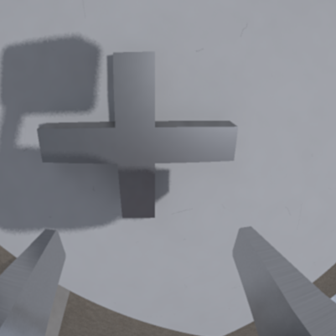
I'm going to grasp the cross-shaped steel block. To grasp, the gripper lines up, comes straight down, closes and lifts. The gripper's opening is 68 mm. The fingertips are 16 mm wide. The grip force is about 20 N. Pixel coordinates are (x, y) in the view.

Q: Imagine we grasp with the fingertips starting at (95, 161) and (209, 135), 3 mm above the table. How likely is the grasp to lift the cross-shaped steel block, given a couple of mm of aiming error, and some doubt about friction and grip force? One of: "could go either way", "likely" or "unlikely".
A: unlikely
